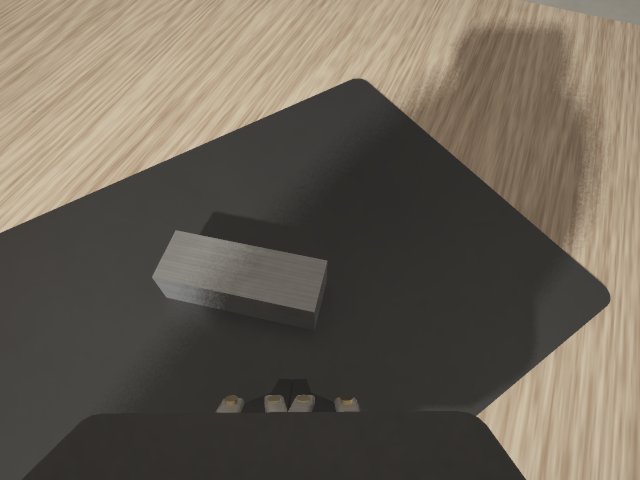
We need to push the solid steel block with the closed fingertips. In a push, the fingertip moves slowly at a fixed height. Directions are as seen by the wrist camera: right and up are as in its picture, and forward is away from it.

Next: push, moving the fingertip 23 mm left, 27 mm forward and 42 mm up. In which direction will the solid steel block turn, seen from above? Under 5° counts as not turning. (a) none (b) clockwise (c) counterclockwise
c

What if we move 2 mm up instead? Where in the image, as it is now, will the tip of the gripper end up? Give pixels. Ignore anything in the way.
(292, 385)

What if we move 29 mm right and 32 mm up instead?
(364, 311)

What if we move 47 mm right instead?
(408, 390)

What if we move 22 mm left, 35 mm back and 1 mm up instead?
(218, 429)
